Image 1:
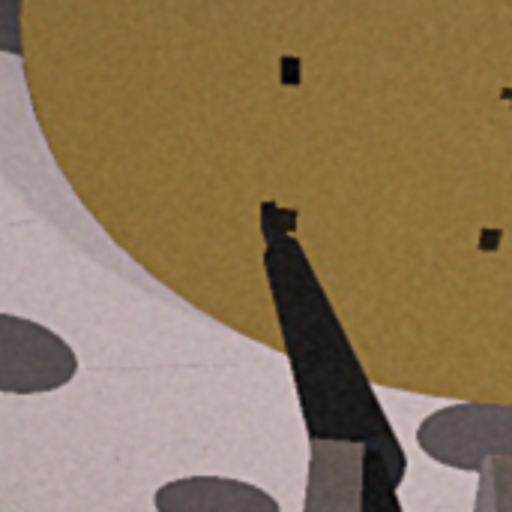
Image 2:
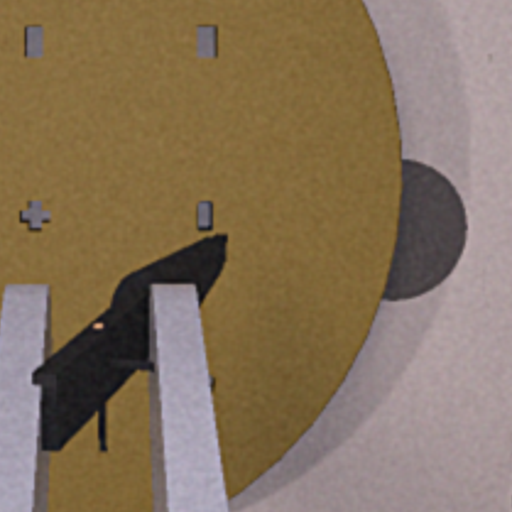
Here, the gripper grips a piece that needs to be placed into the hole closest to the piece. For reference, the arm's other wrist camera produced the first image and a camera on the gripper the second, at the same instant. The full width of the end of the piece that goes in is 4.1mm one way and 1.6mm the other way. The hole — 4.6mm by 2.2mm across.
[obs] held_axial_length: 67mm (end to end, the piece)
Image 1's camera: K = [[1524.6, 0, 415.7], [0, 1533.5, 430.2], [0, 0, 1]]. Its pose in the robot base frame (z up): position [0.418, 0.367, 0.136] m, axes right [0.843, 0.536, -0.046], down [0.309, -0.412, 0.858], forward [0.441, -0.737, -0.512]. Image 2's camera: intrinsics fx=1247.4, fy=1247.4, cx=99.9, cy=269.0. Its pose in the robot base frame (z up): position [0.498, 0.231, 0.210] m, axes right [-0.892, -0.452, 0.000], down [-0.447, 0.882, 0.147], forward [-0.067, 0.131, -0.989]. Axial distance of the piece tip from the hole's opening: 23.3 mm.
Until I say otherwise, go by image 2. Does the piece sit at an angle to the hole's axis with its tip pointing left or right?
right
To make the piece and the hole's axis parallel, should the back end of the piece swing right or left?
right
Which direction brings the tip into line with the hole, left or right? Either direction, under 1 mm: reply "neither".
neither
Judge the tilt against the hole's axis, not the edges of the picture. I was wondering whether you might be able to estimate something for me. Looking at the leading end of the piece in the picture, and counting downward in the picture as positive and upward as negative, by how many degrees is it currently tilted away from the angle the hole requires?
-7°
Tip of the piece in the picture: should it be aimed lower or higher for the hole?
lower
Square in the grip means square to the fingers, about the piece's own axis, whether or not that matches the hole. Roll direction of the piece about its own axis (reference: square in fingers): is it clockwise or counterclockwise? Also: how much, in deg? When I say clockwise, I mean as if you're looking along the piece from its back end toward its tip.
counterclockwise, 1°
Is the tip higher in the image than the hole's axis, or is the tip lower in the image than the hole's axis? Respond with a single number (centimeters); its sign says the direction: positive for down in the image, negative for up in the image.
0.2
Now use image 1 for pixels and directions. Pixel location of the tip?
x=267, y=214
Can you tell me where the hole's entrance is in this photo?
x=290, y=71
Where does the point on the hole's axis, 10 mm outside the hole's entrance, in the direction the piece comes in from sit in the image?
x=282, y=135
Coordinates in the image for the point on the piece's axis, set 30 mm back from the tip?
x=344, y=423
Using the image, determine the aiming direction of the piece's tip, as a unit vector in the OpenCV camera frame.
[-0.31, -0.77, 0.56]
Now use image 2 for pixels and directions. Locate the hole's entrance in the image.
x=205, y=216
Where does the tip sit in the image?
x=222, y=246
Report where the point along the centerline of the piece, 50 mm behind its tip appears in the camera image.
x=105, y=356
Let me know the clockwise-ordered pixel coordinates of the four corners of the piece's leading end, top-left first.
x=216, y=232, x=227, y=233, x=227, y=260, x=216, y=259
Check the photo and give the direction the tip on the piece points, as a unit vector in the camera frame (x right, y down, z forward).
[0.34, -0.26, 0.90]
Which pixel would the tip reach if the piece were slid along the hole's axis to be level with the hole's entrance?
x=208, y=228
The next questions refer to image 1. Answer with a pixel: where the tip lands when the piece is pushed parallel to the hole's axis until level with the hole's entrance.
x=286, y=58
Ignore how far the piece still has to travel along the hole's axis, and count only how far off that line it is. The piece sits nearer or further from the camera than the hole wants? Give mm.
Nearer, 2 mm.
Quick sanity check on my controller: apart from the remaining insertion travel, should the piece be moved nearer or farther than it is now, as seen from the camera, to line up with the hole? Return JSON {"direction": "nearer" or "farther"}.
{"direction": "farther"}
